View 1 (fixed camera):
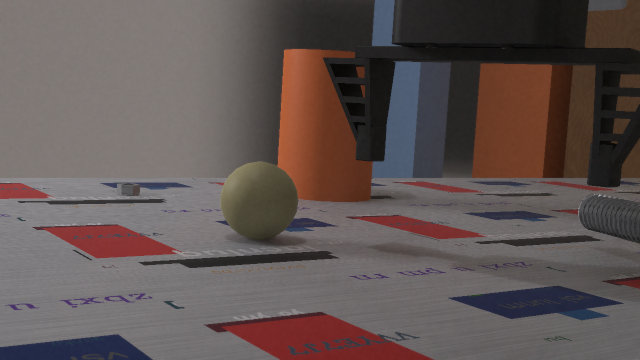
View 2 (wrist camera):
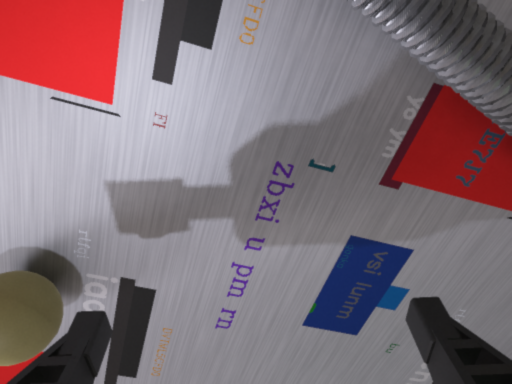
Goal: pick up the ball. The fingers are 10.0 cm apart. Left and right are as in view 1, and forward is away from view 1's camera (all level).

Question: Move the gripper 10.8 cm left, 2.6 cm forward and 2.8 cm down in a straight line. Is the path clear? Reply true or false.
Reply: false
